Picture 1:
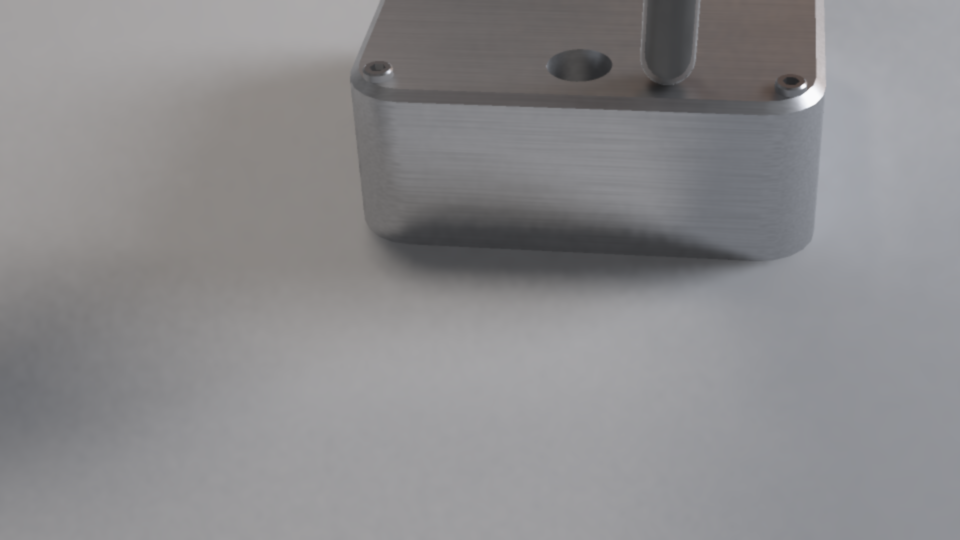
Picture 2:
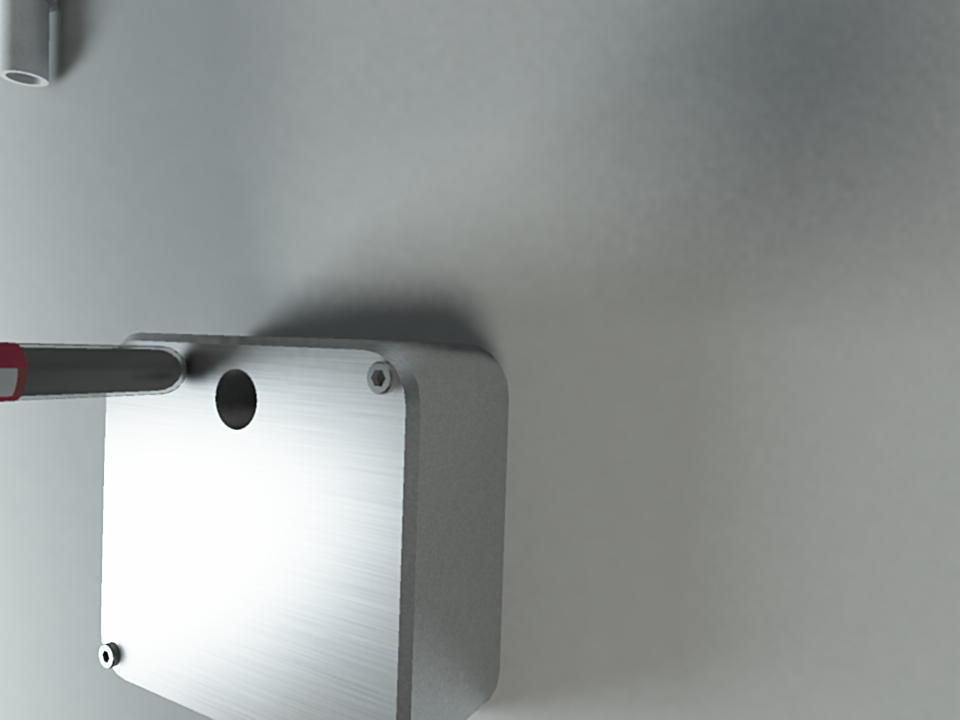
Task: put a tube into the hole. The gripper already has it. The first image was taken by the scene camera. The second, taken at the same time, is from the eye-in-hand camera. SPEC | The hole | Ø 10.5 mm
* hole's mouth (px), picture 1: (579, 65)
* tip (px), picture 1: (666, 80)
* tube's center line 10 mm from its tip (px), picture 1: (670, 24)
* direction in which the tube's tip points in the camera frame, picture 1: [0.01, 0.80, 0.60]
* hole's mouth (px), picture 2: (235, 399)
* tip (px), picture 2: (181, 369)
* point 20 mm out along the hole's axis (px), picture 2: (124, 406)
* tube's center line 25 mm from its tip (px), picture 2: (30, 371)
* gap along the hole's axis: 0 mm
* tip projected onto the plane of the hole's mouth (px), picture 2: (182, 369)
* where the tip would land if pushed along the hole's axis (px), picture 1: (666, 81)
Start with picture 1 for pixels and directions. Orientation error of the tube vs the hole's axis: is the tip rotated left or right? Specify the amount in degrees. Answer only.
left, 2.4 degrees
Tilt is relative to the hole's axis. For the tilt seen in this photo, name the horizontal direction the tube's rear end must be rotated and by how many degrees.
Left, 2.4°
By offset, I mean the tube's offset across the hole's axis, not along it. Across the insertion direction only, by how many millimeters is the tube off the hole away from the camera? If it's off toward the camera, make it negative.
-6 mm
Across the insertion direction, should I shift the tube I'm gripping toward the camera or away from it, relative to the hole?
I should shift it away from the camera.
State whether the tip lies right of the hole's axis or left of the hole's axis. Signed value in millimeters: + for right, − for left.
+14
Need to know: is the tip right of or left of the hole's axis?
right
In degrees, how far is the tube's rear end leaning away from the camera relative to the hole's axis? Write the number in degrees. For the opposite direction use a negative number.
-0.4
